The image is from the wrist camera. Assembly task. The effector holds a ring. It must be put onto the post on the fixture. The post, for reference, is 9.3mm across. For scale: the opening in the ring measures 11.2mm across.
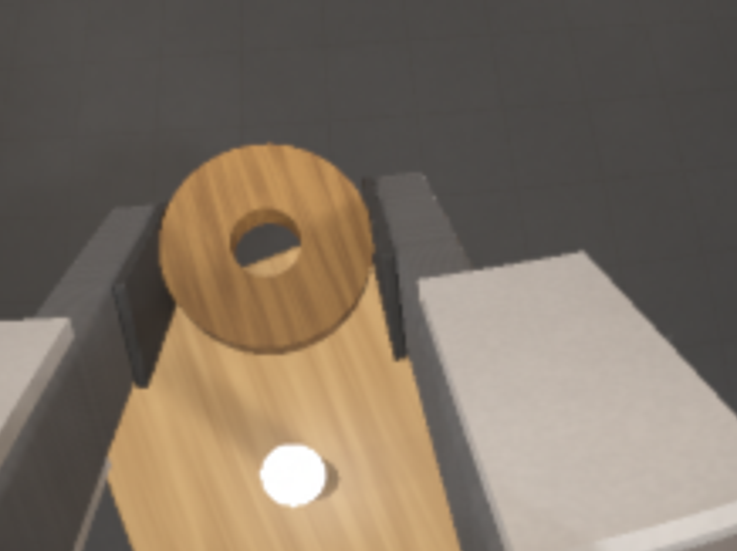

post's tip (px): [293, 475]
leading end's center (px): [268, 255]
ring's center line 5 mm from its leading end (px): [266, 246]
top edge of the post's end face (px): [293, 445]
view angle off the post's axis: 6°
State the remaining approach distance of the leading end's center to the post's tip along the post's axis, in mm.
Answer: Can't tell exactly from nearly end-on: probably 0 to 3 mm. A side view would settle it.
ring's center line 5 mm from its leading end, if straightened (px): [264, 246]
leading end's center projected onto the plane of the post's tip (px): [269, 257]
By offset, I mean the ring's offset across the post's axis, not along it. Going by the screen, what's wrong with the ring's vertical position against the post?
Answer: It's high
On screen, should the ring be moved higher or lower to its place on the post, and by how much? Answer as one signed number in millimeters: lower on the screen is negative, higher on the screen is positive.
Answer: -35.3 mm
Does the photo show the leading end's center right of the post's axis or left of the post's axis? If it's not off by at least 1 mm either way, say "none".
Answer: left
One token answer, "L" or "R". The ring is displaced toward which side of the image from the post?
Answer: L
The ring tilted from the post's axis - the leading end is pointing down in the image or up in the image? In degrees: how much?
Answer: down, 1°
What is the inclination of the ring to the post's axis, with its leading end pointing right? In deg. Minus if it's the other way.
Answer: -3
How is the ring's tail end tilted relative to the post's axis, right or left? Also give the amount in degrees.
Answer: right, 3°
